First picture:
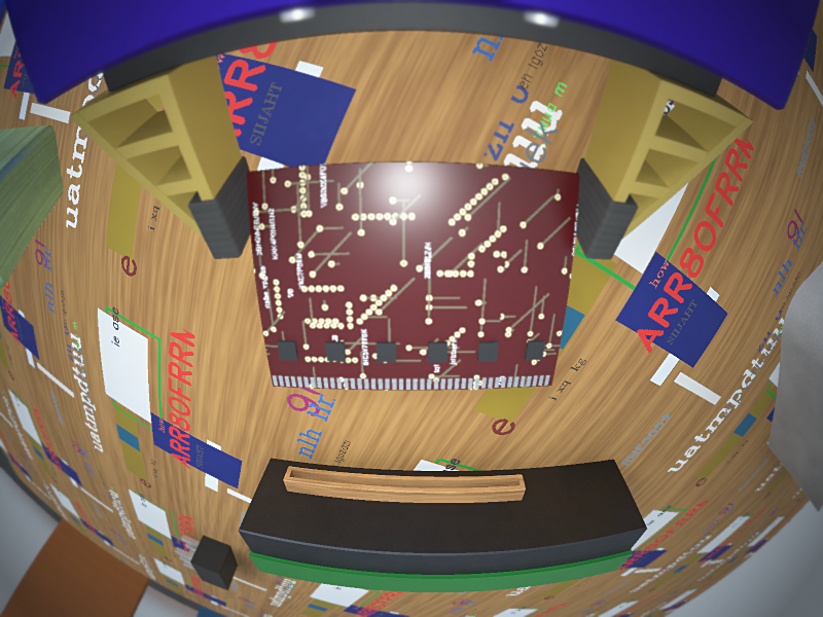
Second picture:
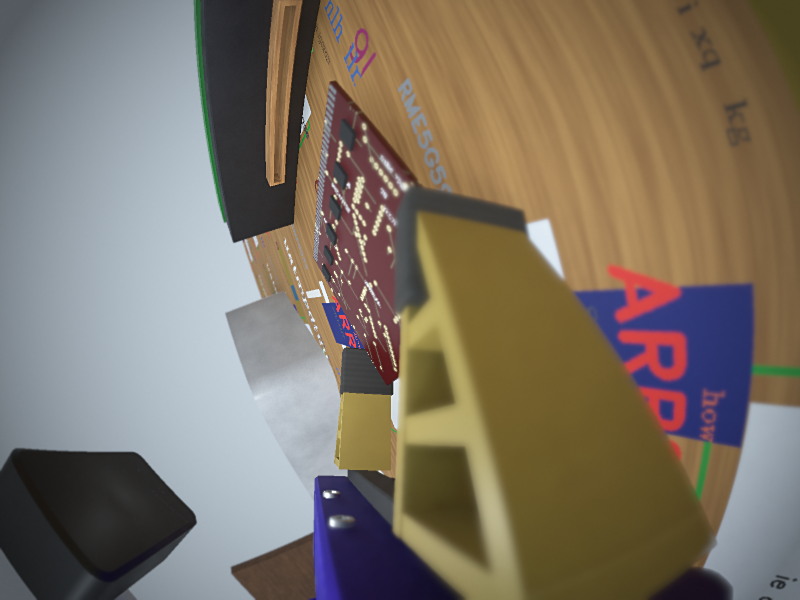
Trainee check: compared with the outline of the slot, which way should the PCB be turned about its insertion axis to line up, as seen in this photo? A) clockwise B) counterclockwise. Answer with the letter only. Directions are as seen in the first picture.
A
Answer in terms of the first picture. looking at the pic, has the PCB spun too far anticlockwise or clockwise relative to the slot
anticlockwise
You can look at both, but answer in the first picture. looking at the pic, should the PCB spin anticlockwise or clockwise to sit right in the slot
clockwise
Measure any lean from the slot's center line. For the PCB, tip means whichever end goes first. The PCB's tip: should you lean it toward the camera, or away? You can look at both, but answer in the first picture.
away
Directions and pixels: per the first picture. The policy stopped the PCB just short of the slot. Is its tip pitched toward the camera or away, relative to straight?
Its tip is pitched toward the camera.
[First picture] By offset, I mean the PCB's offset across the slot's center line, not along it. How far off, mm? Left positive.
-3 mm
